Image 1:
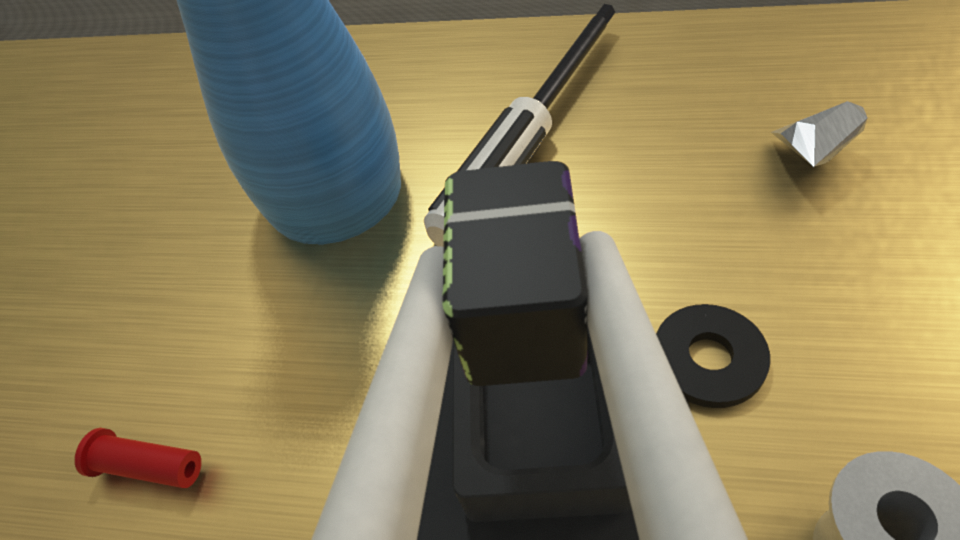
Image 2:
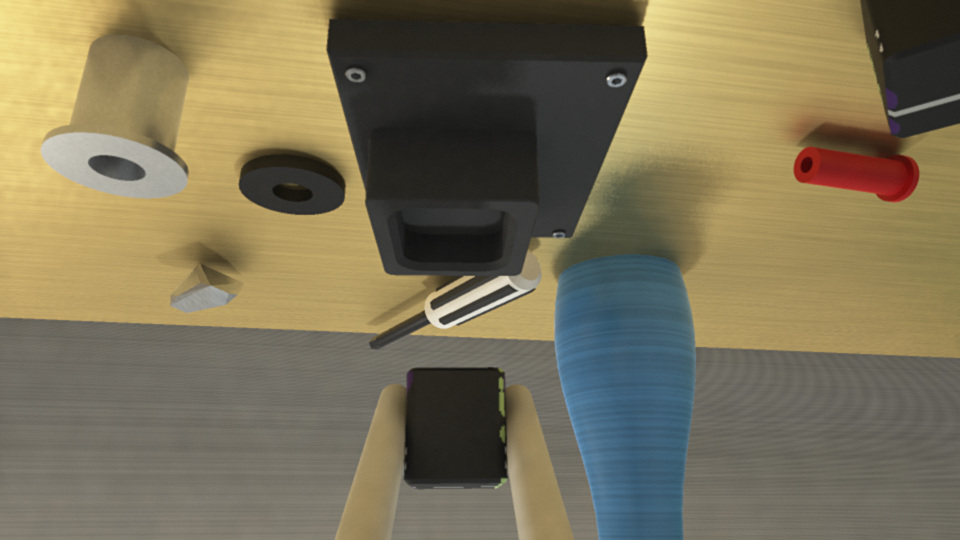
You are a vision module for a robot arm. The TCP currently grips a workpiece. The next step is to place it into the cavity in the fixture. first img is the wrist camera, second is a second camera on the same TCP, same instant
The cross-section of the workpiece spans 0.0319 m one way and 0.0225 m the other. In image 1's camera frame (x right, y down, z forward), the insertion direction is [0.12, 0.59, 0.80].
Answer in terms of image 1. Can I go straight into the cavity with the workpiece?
Yes. It's lined up and straight, so slide it straight in.
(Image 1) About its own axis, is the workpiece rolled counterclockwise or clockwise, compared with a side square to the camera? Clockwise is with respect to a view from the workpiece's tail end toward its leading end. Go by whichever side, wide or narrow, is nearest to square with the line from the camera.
Clockwise
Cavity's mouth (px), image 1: (536, 387)
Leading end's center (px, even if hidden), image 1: (521, 311)
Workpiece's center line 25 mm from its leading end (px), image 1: (509, 229)
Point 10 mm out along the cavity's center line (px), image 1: (534, 368)
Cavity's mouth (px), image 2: (453, 243)
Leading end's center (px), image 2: (456, 380)
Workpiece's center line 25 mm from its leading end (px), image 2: (455, 486)
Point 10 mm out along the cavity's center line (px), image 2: (452, 277)
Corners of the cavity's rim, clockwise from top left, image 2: (392, 211), (512, 212), (501, 269), (404, 268)
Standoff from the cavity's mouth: 37.9 mm
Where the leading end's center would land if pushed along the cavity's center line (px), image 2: (457, 240)
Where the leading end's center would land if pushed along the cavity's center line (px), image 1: (532, 395)
